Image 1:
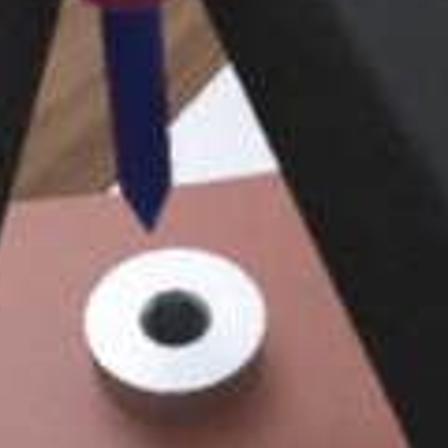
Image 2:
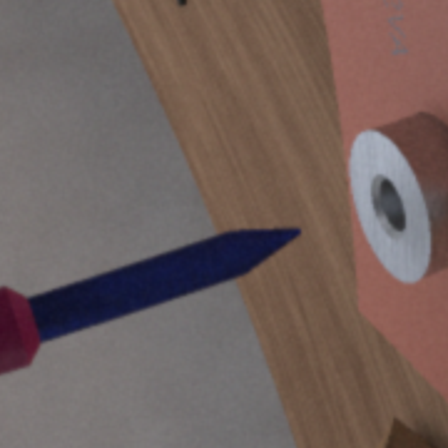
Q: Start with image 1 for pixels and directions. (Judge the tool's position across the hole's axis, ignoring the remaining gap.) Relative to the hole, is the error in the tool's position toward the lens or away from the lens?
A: Away from the lens
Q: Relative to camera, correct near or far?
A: Near
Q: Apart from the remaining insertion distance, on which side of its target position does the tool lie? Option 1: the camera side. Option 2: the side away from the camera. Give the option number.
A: 2
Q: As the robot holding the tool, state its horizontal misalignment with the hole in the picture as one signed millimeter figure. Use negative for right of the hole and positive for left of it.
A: +2.0 mm
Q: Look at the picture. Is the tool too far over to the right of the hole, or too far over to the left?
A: left
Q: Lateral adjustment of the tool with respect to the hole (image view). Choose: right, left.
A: Right
